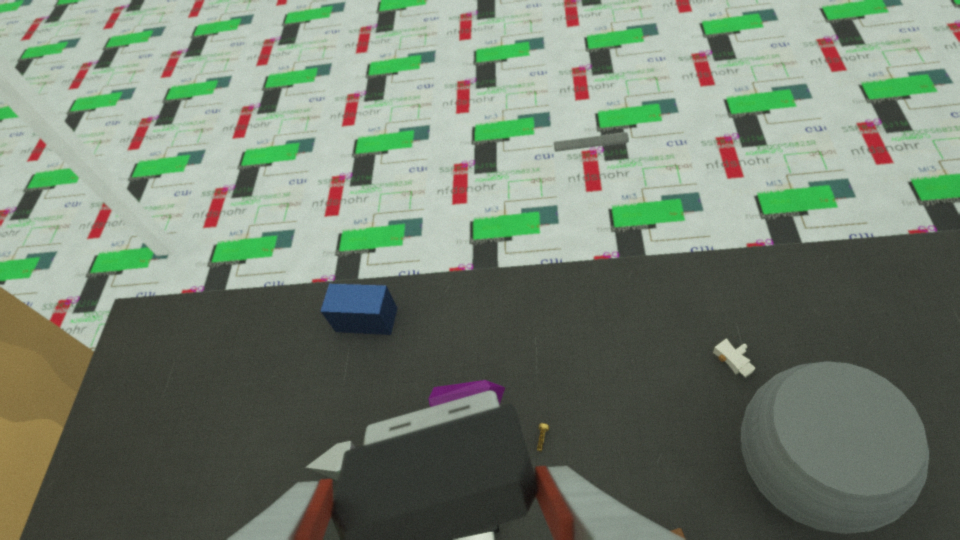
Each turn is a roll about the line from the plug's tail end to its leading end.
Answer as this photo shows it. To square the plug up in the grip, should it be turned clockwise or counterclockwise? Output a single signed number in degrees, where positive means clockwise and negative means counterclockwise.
15

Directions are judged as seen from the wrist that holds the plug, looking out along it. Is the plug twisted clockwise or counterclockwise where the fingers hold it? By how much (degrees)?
15° counterclockwise

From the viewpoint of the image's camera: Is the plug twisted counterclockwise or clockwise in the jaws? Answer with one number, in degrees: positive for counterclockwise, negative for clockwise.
15

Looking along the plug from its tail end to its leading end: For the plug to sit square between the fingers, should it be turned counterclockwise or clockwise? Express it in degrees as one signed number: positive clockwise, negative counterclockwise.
15
